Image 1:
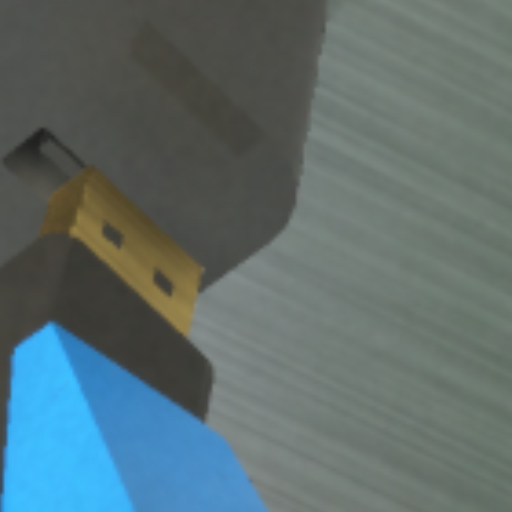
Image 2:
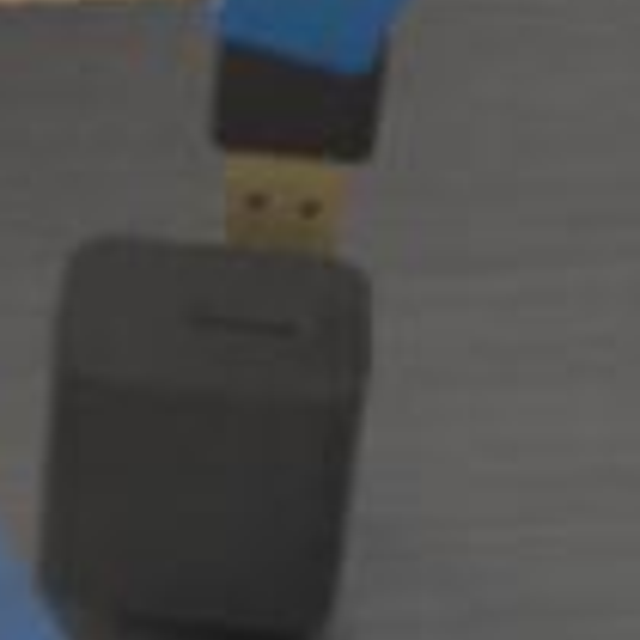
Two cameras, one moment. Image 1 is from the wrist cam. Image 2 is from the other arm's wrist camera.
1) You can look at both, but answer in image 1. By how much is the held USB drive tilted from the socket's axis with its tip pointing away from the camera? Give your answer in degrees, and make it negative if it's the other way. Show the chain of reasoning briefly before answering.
Tip at [127, 231]
10 mm back along its center line: [106, 309]
If it were straight, that would be at [106, 310]
The difference has a component of 0.9 px closer to the camera
At about 11.24 px/mm, that's 0.9 / 11.24 = 0.1 mm
Its back end leans asin(0.1 / 10) = 1° that way, so its tip points farther from the camera
Final answer: +1
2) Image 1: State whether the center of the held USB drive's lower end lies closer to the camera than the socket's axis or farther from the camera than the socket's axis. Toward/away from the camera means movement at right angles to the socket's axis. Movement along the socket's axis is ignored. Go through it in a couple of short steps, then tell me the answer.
Image 1: tip at [127, 231], socket at [79, 196]
Image 2: tip at [278, 243], socket at [249, 317]
Let g be the gap along the axis, d the offset away from image 1's camera, and s the offset to the right in image 1
s ≈ 4.2 mm
In image 1 it looks 1.5 mm out along the axis: 0.57 g + 0.82 d - 0.02 s = 1.5
In image 2 it looks 8.1 mm out along the axis: 0.86 g - 0.44 d + 0.27 s = 8.1
Solving: g = 6.7 mm, d = -2.7 mm
Final answer: Closer
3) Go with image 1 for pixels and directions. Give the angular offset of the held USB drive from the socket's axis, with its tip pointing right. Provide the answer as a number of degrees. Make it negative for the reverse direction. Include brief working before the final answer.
Tip at [127, 231]
10 mm back along its center line: [106, 309]
If it were straight, that would be at [106, 310]
The difference has a component of 0.0 px right
At about 14.14 px/mm, that's 0.0 / 14.14 = 0.0 mm
Its back end leans asin(0.0 / 10) = 0° that way
Final answer: 0
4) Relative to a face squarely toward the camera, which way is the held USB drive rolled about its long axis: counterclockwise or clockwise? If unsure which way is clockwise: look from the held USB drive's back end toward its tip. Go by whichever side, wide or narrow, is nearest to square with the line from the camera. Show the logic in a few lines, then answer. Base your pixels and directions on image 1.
Across its tip, its midline runs from [70, 178] to [182, 283]
Square to the camera, that would run from [49, 210] to [205, 251]
So it's rolled about 34° clockwise
Final answer: Clockwise
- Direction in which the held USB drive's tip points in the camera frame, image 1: [0.17, -0.58, 0.80]
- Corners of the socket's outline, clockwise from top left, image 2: [190, 299], [311, 311], [309, 336], [187, 323]
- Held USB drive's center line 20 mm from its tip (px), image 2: [299, 69]
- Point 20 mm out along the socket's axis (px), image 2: [269, 148]
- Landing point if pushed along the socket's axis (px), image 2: [272, 297]
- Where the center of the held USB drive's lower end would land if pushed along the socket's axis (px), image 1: [140, 182]
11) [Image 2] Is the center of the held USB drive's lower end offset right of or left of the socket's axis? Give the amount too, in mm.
Right, 2.1 mm
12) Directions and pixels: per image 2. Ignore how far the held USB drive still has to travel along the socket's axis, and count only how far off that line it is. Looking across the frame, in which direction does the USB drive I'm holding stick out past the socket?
To the right.
